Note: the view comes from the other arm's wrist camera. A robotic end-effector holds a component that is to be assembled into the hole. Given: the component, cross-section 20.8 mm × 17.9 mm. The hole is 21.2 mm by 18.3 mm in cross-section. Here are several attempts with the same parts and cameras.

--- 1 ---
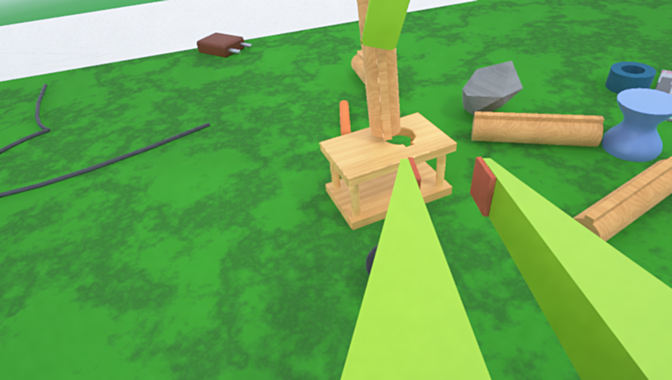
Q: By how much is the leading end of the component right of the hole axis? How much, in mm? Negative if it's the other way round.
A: -8.3

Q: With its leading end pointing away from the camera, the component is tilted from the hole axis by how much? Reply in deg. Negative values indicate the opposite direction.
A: -2

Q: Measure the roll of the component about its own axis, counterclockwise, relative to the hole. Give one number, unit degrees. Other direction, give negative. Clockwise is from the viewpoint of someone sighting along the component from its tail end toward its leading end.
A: -21

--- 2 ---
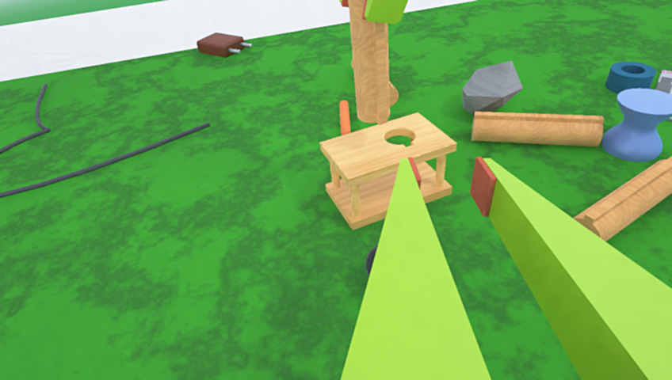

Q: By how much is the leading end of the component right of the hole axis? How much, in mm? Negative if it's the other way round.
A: -14.6

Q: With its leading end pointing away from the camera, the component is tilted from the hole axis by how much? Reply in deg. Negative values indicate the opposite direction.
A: 1

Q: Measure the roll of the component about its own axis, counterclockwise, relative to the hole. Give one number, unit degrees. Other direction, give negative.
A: 0

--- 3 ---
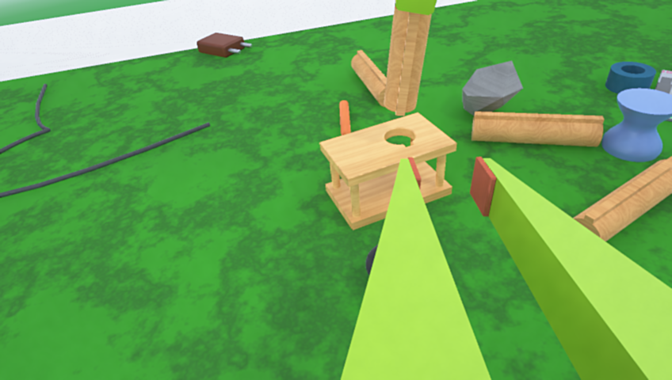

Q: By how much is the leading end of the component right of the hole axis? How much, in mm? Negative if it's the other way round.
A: 0.1

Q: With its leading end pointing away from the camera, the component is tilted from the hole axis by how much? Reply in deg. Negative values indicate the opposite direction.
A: 3

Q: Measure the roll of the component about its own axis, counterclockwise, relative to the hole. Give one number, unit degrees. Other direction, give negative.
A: -28

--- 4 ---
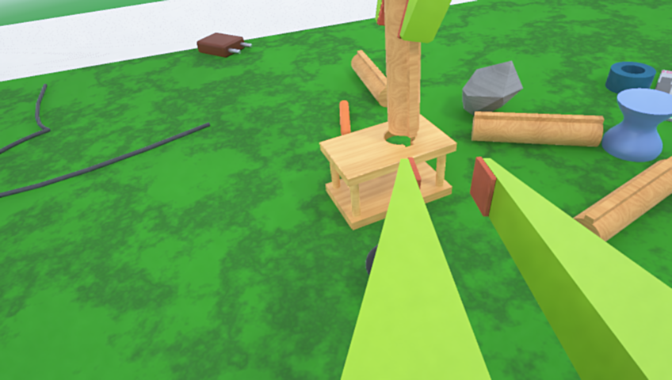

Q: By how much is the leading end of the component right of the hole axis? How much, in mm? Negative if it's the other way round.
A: 2.4

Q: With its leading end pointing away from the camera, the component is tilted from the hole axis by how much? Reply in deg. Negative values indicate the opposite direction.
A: -3

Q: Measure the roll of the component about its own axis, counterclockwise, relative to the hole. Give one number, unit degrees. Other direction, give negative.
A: -3

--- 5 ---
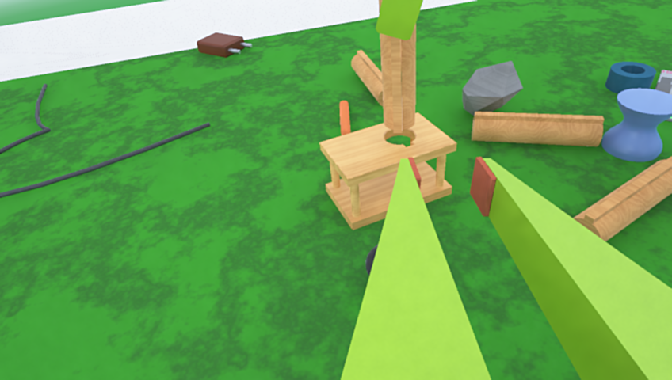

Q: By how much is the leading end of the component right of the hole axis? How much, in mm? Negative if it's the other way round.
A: 0.0

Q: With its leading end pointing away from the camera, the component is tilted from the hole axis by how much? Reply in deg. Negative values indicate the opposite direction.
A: -1

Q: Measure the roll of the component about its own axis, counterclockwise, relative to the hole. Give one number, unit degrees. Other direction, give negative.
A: -34

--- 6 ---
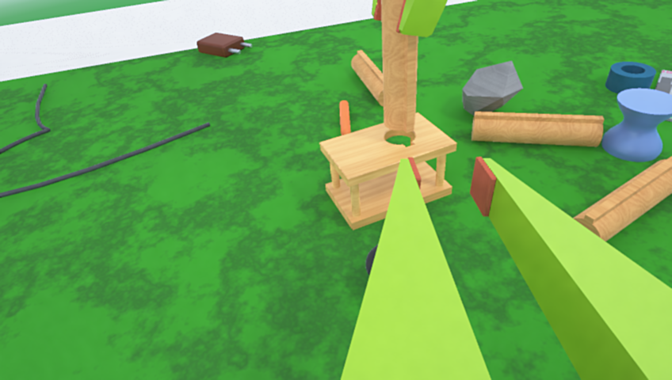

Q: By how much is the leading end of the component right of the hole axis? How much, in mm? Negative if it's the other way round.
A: 0.0

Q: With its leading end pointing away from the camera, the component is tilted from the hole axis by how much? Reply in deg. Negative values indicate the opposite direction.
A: 0

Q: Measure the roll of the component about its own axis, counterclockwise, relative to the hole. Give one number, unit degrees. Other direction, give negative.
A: 0
